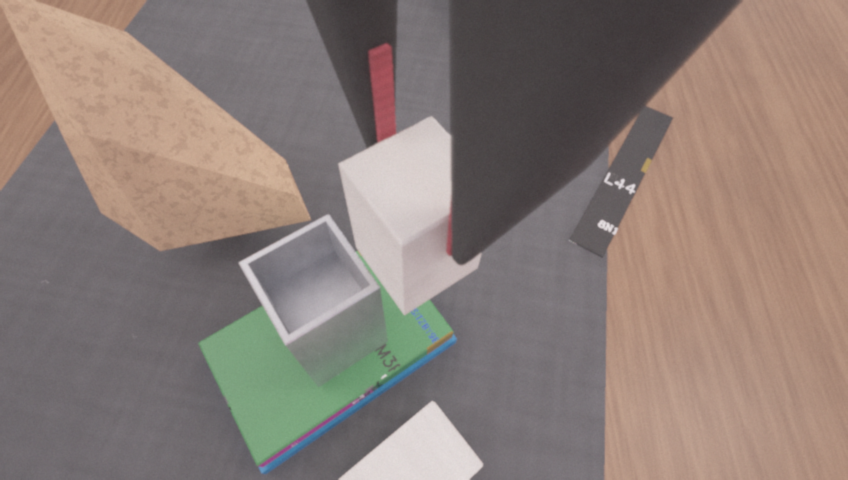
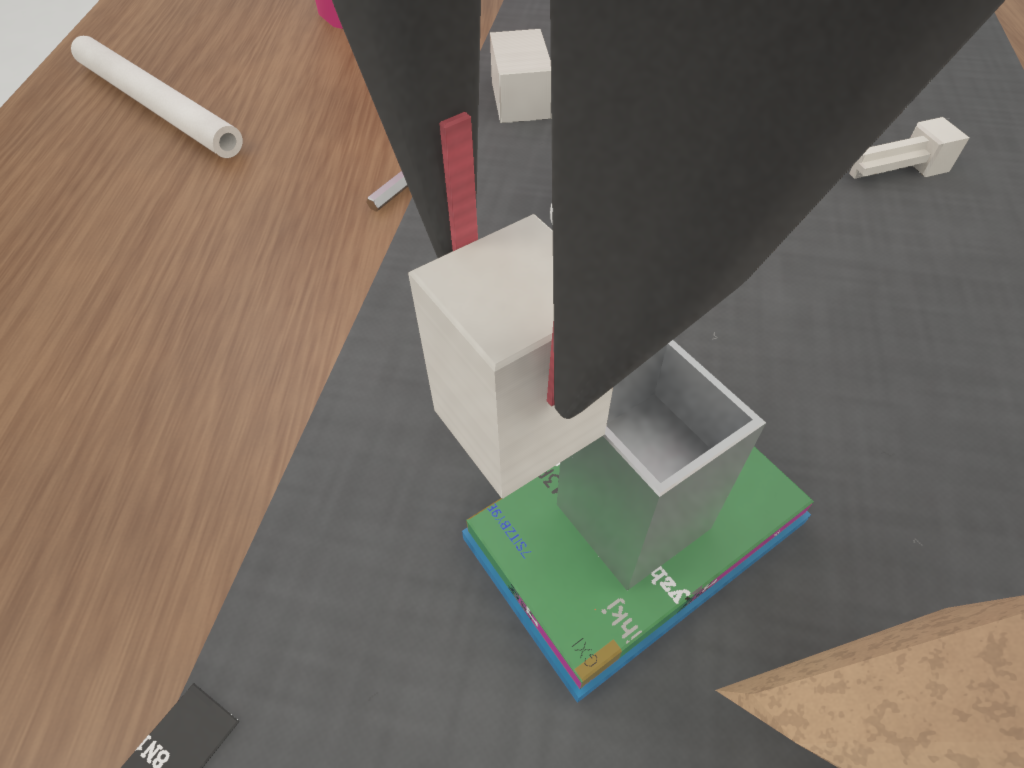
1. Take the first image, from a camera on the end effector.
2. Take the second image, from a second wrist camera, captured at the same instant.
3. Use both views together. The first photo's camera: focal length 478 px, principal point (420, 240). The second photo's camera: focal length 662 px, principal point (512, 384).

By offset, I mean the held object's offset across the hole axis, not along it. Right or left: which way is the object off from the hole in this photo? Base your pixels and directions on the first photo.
It's off to the right.
